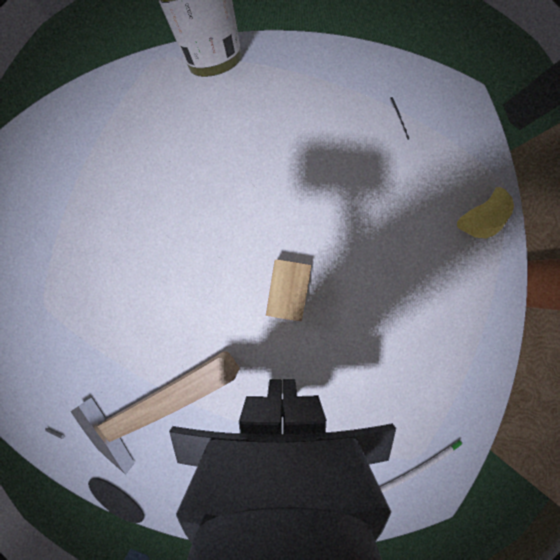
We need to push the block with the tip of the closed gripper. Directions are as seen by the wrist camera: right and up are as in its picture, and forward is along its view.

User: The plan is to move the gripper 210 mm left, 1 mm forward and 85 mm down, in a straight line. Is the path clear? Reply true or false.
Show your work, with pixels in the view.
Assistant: Path of the gripper's tip: (282, 393) to (88, 435)
Height above the table: 15 mm to 15 mm
After 69 mm, a finger hits the hammer at (189, 404).
Answer: false

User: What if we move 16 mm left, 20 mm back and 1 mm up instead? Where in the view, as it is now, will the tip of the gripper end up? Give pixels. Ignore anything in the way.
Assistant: (259, 404)

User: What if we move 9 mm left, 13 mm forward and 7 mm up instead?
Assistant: (271, 377)

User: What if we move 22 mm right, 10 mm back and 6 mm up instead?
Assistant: (313, 390)
